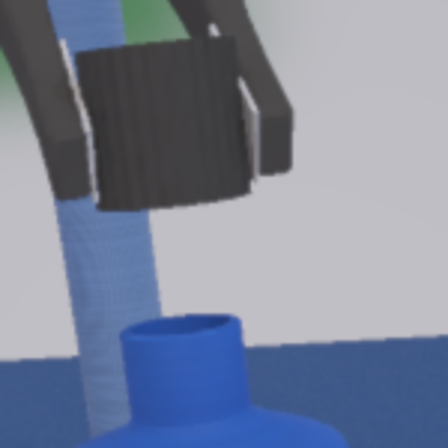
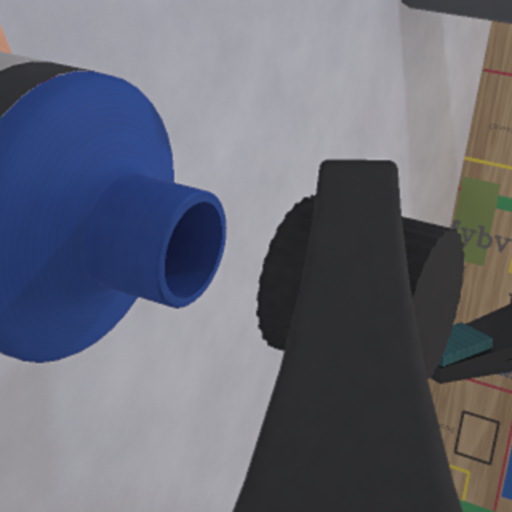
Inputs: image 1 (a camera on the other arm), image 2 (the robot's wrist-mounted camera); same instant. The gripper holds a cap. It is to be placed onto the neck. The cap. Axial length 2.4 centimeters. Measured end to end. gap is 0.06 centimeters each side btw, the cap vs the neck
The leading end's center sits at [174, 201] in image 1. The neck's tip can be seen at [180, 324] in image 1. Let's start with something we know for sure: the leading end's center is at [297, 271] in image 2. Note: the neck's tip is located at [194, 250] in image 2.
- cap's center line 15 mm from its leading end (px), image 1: [162, 105]
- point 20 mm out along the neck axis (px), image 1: [165, 203]
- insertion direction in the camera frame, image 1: [0.10, 0.94, 0.32]
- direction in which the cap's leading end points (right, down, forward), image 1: [0.10, 0.94, 0.32]
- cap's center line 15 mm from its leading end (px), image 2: [381, 294]
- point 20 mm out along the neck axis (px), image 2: [296, 278]
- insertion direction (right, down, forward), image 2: [-0.91, -0.20, 0.36]
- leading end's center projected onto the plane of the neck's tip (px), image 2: [193, 242]
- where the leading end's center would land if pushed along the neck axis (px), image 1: [189, 323]
